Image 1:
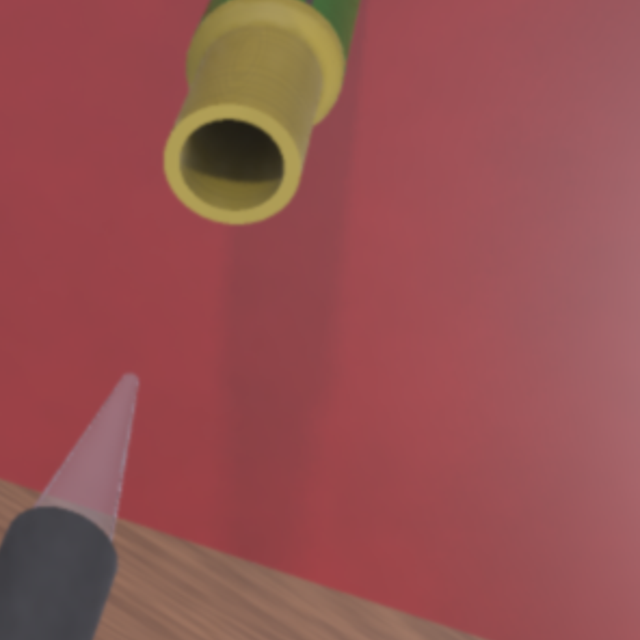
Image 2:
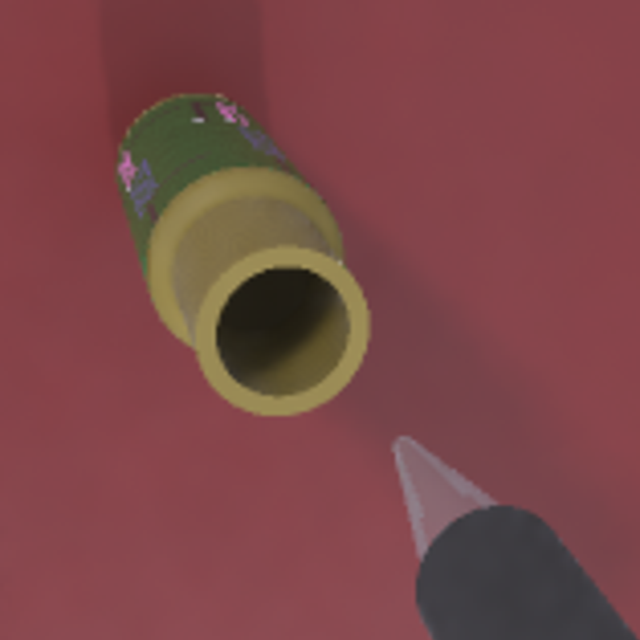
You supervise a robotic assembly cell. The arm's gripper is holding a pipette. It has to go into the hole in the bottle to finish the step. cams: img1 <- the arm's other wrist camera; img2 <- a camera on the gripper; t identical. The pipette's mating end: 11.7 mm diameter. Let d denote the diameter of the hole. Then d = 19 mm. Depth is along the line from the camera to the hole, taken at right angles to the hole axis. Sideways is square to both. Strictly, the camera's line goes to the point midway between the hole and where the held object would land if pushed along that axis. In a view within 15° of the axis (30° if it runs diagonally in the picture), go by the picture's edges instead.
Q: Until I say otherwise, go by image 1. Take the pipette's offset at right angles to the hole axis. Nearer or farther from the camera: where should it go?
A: nearer

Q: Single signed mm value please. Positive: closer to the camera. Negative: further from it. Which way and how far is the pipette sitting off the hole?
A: -4.1

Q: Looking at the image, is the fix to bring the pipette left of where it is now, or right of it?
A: The fix is to bring it right.
